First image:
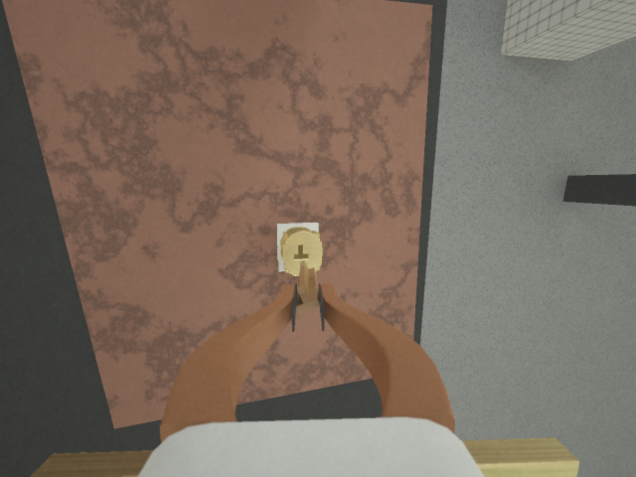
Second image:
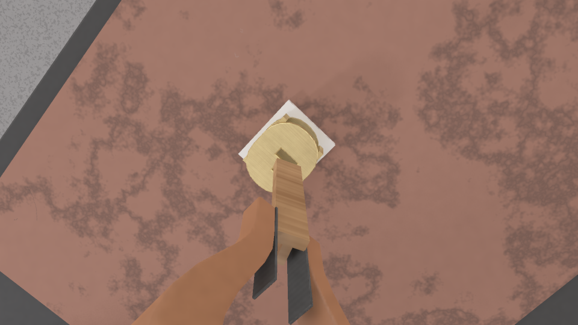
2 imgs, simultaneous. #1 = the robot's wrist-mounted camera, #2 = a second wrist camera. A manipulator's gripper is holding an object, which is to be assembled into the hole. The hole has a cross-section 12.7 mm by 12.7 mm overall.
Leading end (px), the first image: x=305, y=268

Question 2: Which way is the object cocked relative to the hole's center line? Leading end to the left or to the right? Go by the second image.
Left

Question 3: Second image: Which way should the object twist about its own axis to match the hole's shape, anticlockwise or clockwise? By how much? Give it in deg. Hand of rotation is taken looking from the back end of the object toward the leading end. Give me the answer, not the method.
Clockwise, 21°
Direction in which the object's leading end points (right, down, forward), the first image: [-0.03, -0.18, 0.98]
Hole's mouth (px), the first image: x=301, y=252
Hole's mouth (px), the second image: x=281, y=164

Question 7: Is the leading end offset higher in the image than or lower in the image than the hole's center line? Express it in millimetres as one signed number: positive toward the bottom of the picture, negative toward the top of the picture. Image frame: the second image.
-2.8

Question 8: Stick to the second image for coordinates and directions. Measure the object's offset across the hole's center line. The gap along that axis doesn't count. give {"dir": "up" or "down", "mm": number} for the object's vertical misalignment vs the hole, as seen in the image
{"dir": "up", "mm": 2.8}
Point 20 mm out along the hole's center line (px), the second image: x=277, y=173
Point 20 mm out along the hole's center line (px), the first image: x=305, y=258
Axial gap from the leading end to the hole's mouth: 29.1 mm
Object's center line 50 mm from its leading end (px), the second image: x=285, y=227
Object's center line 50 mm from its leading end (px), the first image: x=305, y=290
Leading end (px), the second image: x=284, y=173
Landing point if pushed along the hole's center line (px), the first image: x=299, y=257
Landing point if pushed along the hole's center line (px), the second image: x=289, y=159

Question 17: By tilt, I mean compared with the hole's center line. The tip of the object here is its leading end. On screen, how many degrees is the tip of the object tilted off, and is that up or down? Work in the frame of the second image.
9°, up

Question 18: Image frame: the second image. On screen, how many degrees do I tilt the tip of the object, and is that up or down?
9°, down
